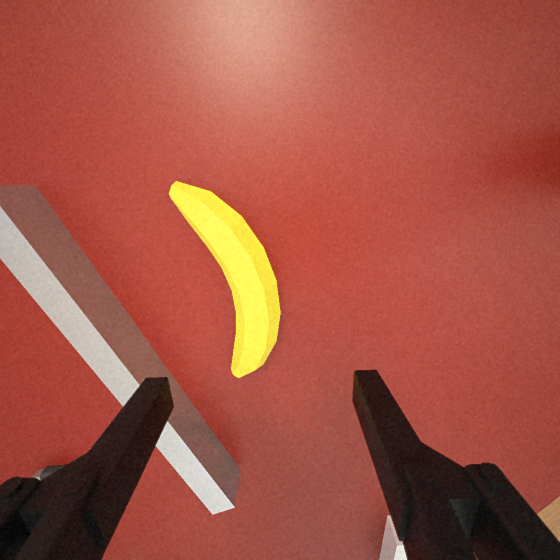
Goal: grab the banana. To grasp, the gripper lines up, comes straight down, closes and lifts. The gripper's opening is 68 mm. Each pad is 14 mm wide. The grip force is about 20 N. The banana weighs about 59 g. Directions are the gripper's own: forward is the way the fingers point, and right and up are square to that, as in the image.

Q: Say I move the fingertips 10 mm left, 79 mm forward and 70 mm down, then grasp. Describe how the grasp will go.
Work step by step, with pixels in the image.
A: Open fingertips: (214, 393) and (308, 390)
Their height above the table: 15 mm
Way in: clear.
Between the pads: nothing. They close 9 mm short of it.
Answer: The fingers miss it, and close on air.

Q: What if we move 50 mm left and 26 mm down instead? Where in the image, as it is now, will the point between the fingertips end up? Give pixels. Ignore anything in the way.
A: (142, 444)

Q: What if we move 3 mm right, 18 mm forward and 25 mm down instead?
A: (273, 404)

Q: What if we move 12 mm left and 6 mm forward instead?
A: (231, 380)

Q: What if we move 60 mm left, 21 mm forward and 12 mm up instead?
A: (125, 337)

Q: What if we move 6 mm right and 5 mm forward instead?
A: (278, 379)

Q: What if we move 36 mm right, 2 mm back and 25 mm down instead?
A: (355, 441)

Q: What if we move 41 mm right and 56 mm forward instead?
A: (339, 316)

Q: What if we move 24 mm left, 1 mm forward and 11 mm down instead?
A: (202, 411)
